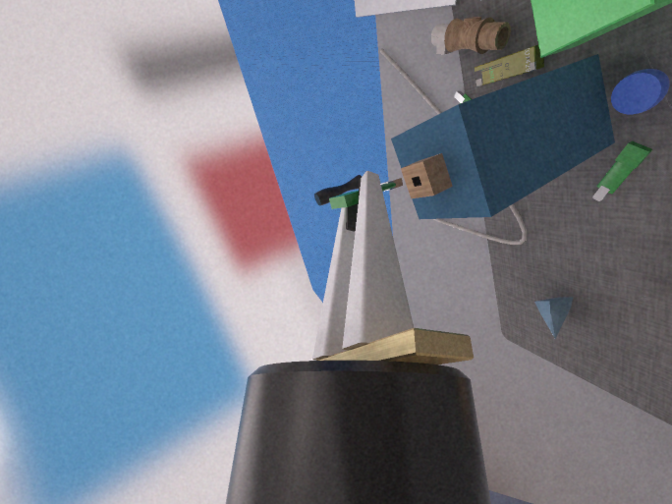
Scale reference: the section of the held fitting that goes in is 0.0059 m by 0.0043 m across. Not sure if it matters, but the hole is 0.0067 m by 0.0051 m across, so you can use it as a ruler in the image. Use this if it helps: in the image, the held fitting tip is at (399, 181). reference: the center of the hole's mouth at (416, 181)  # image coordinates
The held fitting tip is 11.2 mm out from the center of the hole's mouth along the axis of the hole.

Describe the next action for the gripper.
Tilt the held fitting's rear end 3.7° toward the bottom of the picture and 14.1° further from the camera, pivoting on its tip. Roll it 3.5° anticlockwise, as seen from its rear end. Shift the held fitting 3.8 mm toward the bottom of the picture. Then push it straight in.
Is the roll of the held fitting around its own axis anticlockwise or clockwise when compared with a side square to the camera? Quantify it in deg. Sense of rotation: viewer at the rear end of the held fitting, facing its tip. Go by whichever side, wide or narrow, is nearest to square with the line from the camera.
Unclear from this view: probably between 15.0° clockwise and 22.0° anticlockwise. A closer look or another angle would help.
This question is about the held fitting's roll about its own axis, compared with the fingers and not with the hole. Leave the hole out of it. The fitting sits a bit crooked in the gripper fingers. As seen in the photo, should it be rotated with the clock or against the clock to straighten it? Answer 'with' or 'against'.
against
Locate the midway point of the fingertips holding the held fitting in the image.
(359, 188)
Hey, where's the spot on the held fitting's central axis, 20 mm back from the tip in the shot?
(374, 190)
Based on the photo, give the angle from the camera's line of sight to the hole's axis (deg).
52.9
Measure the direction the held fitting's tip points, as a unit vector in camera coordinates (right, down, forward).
[0.74, -0.33, 0.59]
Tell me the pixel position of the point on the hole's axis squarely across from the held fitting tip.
(401, 188)
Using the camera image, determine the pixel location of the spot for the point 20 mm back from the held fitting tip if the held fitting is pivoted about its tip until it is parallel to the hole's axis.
(370, 195)
